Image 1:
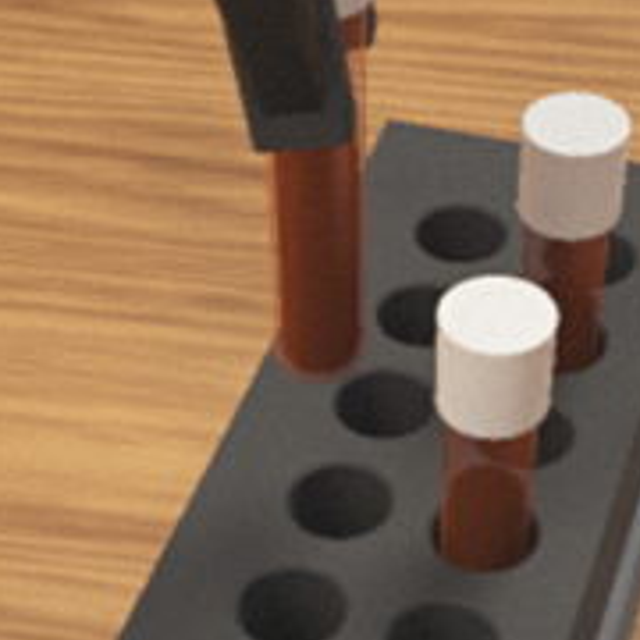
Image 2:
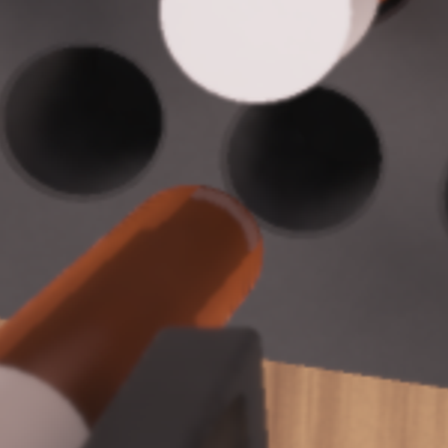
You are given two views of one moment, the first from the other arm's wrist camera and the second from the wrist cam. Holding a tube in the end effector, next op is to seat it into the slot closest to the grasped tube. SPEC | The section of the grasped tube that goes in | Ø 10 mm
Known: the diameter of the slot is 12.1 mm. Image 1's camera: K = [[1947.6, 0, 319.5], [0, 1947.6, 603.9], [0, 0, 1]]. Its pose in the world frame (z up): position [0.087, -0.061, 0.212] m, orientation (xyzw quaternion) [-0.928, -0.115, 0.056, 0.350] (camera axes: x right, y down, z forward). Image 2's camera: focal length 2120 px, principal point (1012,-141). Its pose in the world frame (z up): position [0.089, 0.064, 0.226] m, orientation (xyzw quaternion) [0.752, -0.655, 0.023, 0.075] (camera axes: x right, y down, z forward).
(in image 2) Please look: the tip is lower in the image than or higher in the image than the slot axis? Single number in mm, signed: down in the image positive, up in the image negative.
2.4
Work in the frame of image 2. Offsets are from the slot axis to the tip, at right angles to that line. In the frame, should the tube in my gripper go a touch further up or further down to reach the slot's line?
up
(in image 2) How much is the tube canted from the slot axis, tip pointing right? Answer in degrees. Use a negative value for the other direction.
0
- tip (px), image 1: (320,356)
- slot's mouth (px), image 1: (340,499)
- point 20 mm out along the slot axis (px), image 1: (337,370)
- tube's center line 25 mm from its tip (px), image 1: (316,169)
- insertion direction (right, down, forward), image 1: [0.02, 0.66, 0.75]
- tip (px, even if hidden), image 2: (195,249)
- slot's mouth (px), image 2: (303,159)
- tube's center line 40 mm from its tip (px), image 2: (12,441)
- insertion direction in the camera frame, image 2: [-0.13, -0.08, 0.99]
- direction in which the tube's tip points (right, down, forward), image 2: [-0.14, -0.08, 0.99]
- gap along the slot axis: 18.2 mm
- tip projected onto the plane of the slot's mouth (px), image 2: (251,189)
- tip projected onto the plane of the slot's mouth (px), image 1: (324,473)
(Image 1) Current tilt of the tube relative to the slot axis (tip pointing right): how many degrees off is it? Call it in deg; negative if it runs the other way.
0
